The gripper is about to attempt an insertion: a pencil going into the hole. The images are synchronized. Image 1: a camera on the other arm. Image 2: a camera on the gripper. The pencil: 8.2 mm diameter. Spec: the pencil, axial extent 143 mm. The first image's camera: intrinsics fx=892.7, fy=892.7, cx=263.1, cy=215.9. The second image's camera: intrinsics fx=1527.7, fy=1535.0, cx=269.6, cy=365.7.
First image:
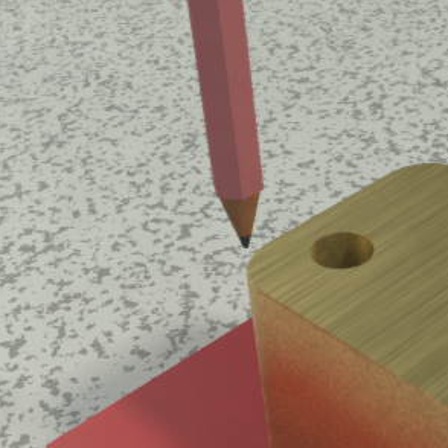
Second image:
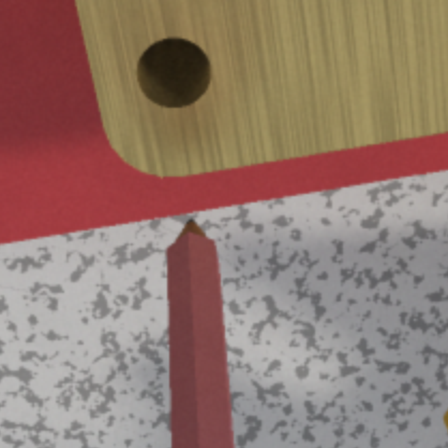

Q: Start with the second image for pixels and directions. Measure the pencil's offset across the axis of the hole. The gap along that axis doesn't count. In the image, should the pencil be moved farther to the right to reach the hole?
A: No
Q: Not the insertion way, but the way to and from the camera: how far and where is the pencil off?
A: 19.4 mm too far from the camera
